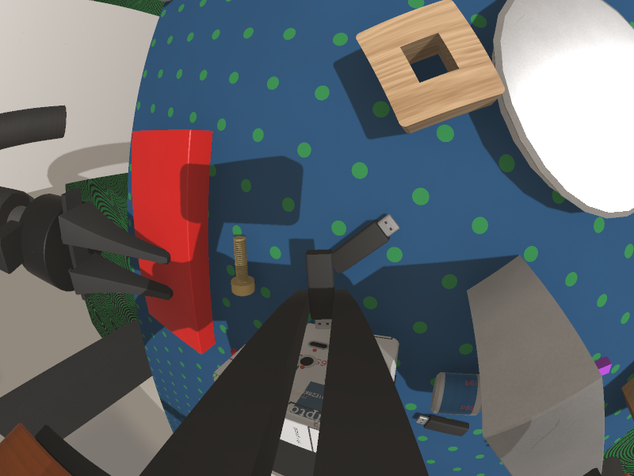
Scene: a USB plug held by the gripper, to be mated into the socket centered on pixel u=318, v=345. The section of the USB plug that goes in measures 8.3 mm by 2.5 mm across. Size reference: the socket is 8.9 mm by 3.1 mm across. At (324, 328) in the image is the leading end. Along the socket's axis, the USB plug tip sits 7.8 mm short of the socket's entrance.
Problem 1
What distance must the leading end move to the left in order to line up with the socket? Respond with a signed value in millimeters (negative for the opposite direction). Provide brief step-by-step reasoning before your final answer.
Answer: Leading end at (324, 328), socket at (318, 345)
Gap along the axis ≈ 7.8 mm
Pushed straight in, it lands at (325, 340)
Its miss has a component of 6.9 px to the right
Scale that way ≈ 2.07 px/mm
Offset = 6.9 / 2.07 = 3.3 mm
Answer: +3.3
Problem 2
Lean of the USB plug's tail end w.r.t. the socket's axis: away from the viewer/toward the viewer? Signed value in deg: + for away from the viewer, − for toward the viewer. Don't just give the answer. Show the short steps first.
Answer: Leading end at (324, 328)
30 mm back along its center line: (320, 270)
If it were straight, that would be at (320, 270)
The difference has a component of 0.0 px away from the viewer
At about 0.9 px/mm, that's 0.0 / 0.9 = 0.0 mm
Its tail end leans asin(0.0 / 30) = 0° that way
Answer: 0
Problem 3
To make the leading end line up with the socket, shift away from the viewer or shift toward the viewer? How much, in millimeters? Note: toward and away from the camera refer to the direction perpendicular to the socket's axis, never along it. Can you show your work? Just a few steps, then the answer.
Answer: Leading end at (324, 328), socket at (318, 345)
Gap along the axis ≈ 7.8 mm
Pushed straight in, it lands at (325, 340)
Its miss has a component of 3.7 px away from the viewer
Scale that way ≈ 1.26 px/mm
Offset = 3.7 / 1.26 = 2.9 mm
Answer: 2.9 mm toward
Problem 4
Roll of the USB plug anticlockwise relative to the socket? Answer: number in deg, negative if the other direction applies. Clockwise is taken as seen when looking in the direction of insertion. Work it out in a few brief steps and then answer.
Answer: Across its leading end, its midline runs from (315, 328) to (332, 328)
Matched to the socket, that would run from (316, 326) to (332, 329)
So it's rolled about 19° anticlockwise
Answer: +19
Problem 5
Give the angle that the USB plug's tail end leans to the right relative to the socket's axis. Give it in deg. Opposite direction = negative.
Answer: 0
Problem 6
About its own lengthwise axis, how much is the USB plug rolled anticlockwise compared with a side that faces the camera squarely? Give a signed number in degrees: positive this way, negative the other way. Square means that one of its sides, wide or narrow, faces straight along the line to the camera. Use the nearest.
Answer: -7
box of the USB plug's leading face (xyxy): [315, 326, 332, 329]
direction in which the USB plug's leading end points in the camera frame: [0.07, 0.96, 0.26]
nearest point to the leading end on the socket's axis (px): (317, 332)
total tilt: 0°
